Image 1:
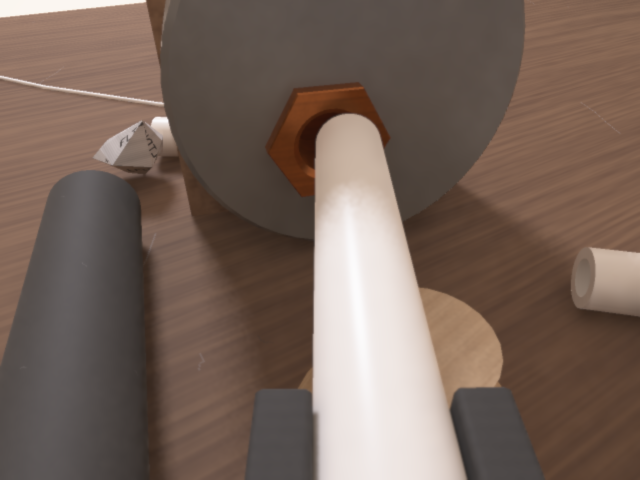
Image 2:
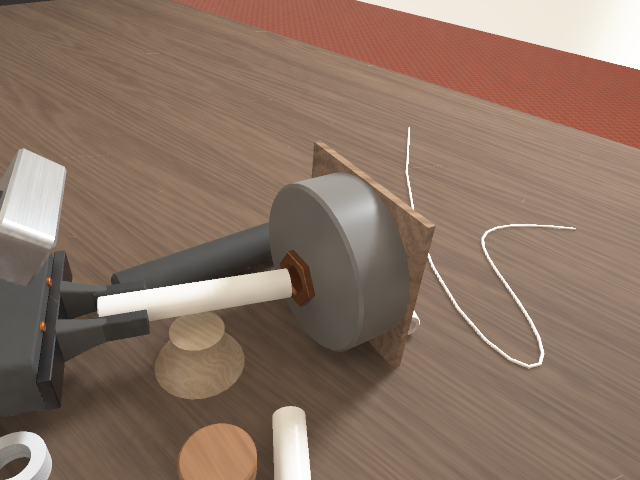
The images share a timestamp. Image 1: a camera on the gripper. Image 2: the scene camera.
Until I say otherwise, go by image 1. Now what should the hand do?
Swing the held tube's rear end 14° right, pivoting on its tip. Move the held tube 3.2 mm left and 2.6 mm down in the image. Then slide it straight in.
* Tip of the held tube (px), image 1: (348, 145)
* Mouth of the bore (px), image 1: (331, 145)
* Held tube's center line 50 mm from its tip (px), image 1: (362, 262)
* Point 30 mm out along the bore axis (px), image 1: (365, 199)
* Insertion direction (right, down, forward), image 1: [-0.25, -0.58, 0.78]
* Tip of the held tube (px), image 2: (287, 282)
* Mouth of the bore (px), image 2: (293, 279)
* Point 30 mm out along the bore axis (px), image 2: (249, 295)
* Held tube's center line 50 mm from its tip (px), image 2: (204, 296)
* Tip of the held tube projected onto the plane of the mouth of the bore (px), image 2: (296, 279)
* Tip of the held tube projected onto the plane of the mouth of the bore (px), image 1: (342, 136)
